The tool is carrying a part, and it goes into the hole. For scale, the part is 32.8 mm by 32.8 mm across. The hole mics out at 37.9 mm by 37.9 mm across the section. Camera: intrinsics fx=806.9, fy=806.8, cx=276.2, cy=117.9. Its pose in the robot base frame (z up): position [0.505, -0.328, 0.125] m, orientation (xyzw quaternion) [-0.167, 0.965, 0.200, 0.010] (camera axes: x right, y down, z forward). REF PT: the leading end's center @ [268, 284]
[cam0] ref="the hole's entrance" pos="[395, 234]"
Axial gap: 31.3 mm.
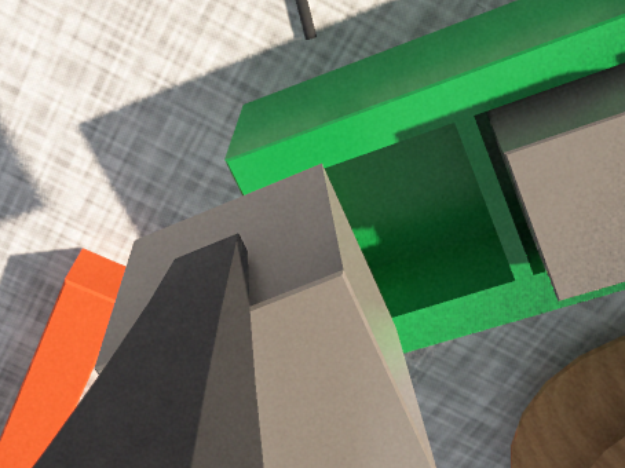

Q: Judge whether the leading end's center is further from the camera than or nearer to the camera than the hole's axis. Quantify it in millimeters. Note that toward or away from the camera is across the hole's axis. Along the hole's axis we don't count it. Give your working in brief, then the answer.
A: Leading end at [268, 284], hole at [395, 234]
Gap along the axis ≈ 31.3 mm
Pushed straight in, it lands at [283, 195]
Its miss has a component of 34.5 px nearer to the camera
Scale that way ≈ 4.34 px/mm
Offset = 34.5 / 4.34 = 7.9 mm
Answer: nearer, 7.9 mm

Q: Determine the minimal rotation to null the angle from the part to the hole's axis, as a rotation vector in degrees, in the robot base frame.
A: [-6, 5, 0]

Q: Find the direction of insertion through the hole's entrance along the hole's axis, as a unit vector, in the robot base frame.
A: [0.00, 0.00, -1.00]

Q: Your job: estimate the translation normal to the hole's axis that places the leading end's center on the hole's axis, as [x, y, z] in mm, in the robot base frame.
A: [-24.2, 0.1, 0.0]

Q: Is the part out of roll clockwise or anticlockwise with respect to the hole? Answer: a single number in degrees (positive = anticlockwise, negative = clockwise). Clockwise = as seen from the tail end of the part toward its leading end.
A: 0

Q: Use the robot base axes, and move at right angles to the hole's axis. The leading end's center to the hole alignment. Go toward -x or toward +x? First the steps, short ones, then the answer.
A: Move to the right ≈ 22.8 mm, along [-0.95, -0.32, 0.00]
Move further from the camera ≈ 8.0 mm, along [-0.32, 0.95, 0.00]
x: 22.8 × -0.95 + 8.0 × -0.32 = -24.2 mm
Answer: -x

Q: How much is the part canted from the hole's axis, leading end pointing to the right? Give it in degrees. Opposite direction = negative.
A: -6

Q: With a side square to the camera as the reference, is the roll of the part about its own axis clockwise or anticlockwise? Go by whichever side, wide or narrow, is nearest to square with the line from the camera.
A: anticlockwise

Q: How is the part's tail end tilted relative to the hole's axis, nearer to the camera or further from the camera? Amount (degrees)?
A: nearer, 4°

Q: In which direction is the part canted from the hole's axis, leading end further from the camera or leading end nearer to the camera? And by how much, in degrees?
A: further, 4°
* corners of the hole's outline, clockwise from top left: [272, 186], [454, 122], [515, 280], [343, 332]
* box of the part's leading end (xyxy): [137, 165, 392, 391]
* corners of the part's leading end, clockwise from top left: [137, 240], [320, 165], [392, 325], [221, 391]
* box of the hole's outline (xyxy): [272, 122, 515, 332]
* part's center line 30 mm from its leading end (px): [271, 402]
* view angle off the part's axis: 30°
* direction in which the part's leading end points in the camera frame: [-0.02, -0.32, 0.95]
